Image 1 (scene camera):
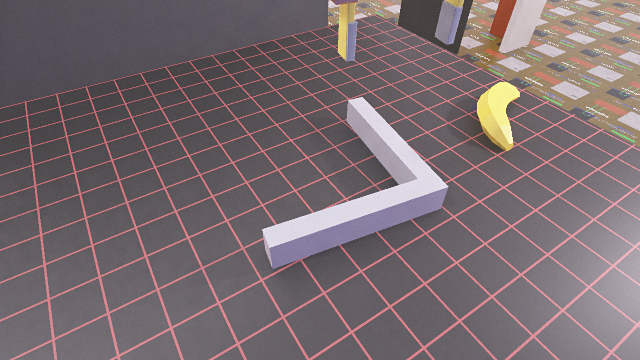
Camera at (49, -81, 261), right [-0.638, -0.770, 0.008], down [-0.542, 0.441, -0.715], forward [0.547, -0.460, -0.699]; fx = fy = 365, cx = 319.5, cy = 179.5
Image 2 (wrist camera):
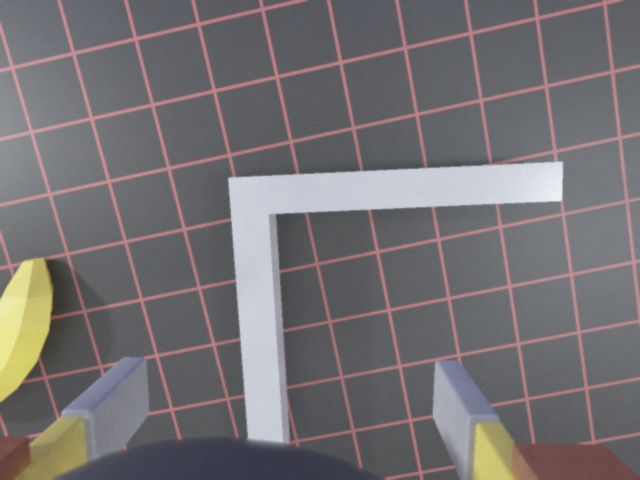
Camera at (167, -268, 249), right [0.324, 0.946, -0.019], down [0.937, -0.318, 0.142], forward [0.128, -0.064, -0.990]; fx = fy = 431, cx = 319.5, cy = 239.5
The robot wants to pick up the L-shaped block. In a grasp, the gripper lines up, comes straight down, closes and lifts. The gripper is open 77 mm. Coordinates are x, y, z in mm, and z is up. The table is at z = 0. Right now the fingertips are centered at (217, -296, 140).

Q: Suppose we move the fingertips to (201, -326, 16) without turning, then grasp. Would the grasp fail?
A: No.

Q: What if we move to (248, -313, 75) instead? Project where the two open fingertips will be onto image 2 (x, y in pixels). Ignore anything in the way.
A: (200, 389) and (379, 391)

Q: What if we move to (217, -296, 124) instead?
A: (169, 362) and (421, 364)

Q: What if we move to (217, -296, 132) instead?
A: (160, 372) and (426, 375)

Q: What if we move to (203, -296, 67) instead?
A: (205, 276) and (383, 278)

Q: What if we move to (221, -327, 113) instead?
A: (102, 386) and (328, 389)

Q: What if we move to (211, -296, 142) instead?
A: (136, 368) and (428, 371)

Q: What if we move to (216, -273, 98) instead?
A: (253, 309) and (467, 311)
